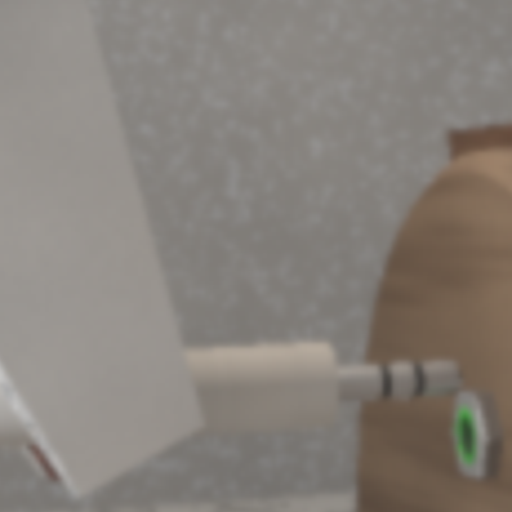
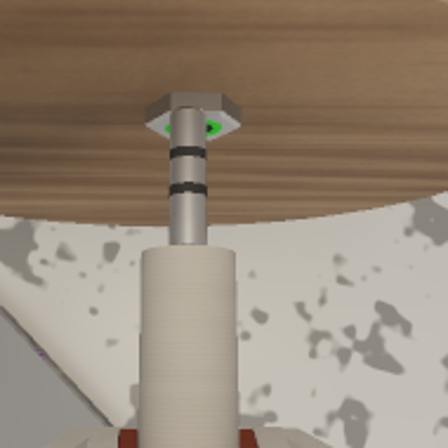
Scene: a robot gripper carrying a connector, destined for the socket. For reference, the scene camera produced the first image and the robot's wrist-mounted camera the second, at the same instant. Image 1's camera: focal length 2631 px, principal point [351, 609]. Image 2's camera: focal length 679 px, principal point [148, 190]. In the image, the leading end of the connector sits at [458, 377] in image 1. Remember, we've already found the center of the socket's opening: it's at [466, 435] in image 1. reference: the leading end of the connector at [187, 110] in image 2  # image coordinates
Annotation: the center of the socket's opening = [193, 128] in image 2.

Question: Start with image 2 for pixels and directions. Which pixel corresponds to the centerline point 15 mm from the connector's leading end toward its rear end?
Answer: [188, 264]
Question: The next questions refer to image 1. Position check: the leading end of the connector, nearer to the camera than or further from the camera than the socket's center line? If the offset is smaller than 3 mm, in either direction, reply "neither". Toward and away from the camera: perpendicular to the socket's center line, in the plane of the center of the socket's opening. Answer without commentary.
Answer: neither
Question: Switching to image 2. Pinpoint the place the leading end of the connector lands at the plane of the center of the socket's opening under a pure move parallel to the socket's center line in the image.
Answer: [187, 108]
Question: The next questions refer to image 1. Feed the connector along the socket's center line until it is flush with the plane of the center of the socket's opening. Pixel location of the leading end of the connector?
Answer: [460, 377]
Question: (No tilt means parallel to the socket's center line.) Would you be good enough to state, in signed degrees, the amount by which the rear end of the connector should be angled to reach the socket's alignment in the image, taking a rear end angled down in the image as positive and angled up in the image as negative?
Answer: +2°
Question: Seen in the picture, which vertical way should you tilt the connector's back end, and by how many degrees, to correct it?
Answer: Down, 2°
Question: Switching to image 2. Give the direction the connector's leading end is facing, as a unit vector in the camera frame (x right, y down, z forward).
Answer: [0.01, -0.97, 0.26]
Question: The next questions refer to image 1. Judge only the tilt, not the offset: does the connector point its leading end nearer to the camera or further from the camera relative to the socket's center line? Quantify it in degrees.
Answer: 0 degrees
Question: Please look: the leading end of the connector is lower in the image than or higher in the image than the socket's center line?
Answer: higher
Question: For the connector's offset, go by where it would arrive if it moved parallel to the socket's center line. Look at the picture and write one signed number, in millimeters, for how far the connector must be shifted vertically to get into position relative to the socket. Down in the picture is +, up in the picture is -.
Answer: +6 mm
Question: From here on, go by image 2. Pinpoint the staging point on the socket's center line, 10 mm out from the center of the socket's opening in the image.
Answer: [194, 221]
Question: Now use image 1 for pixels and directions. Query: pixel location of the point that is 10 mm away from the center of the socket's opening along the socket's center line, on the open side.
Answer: [374, 445]
